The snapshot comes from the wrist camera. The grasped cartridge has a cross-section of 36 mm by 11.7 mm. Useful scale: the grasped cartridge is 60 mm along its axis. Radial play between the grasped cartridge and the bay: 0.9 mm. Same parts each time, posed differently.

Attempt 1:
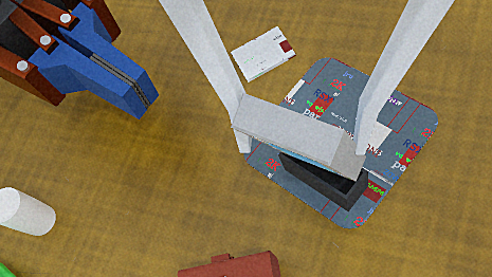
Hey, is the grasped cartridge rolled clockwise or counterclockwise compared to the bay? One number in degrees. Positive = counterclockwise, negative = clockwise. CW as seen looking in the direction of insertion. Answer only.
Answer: 11
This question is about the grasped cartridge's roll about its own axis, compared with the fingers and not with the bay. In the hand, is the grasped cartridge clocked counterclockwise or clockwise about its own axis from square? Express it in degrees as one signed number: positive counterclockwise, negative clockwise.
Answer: -22
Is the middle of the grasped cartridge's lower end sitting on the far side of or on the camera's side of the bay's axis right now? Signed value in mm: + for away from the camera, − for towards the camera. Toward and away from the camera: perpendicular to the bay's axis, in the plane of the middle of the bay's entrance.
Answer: 1
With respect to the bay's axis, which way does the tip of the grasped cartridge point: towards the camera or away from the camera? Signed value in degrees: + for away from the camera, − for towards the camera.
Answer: 18

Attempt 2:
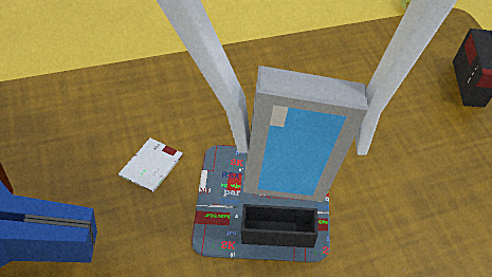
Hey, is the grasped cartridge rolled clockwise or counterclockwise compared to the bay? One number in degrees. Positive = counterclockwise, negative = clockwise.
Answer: 0
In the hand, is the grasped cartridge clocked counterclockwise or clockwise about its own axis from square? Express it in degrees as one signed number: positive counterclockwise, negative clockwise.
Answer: 0
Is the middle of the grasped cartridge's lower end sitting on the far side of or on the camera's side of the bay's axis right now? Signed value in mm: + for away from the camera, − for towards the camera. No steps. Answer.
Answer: -3

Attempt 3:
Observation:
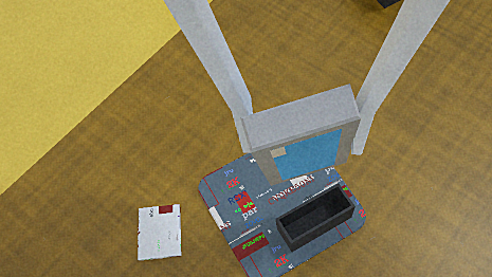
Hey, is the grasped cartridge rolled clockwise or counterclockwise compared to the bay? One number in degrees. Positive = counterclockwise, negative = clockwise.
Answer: -15
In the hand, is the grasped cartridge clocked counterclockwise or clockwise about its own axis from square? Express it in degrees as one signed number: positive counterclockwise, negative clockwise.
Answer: 18
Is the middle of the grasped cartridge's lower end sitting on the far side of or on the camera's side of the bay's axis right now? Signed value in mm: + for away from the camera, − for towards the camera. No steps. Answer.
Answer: 9
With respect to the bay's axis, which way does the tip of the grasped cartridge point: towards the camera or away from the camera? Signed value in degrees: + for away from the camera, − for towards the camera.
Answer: 16

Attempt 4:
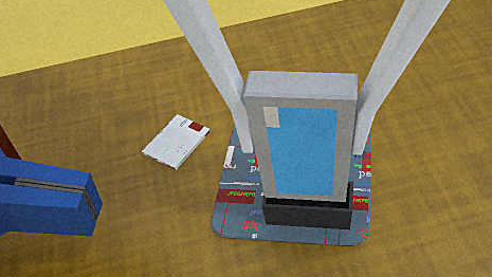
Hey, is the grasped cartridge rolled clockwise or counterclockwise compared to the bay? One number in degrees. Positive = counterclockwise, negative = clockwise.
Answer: 0
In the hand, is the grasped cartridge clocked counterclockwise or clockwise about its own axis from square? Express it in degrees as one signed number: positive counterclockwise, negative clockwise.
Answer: -5
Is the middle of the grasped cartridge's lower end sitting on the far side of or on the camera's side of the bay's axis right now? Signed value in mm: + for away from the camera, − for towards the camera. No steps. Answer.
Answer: 0
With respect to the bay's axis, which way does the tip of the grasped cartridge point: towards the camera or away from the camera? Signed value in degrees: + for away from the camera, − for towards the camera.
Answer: 0

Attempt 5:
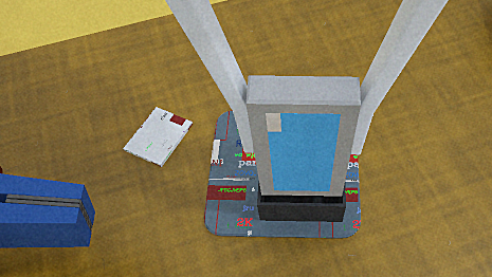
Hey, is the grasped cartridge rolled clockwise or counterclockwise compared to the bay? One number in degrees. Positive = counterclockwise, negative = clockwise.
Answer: 0
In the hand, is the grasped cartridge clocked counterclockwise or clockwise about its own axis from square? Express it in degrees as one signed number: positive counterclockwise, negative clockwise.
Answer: 0
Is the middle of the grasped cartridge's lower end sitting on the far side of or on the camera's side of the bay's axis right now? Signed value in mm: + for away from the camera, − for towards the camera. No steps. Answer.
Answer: 0
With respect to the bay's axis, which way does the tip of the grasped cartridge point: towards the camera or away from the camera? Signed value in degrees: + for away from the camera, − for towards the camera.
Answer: 0

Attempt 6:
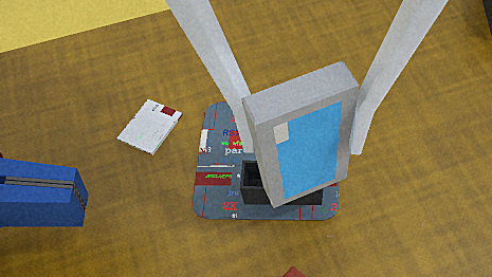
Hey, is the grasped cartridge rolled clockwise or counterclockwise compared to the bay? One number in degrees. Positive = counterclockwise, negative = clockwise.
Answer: 25
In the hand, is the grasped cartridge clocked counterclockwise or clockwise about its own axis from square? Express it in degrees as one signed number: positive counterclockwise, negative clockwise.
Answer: 25
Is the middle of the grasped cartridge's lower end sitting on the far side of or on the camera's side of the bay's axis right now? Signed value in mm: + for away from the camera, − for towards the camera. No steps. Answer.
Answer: -13
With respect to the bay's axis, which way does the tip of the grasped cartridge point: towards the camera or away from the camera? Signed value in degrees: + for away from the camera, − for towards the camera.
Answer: 1

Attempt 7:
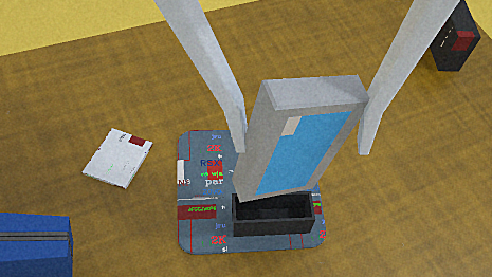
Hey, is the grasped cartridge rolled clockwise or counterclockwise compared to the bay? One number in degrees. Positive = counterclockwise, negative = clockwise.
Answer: 15
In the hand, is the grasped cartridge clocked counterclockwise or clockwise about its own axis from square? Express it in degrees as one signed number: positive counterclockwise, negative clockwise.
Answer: 23
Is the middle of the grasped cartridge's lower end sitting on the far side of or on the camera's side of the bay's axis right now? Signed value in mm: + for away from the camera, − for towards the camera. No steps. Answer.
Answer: -1
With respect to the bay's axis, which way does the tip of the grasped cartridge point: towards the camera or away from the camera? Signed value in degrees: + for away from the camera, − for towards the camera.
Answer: -2
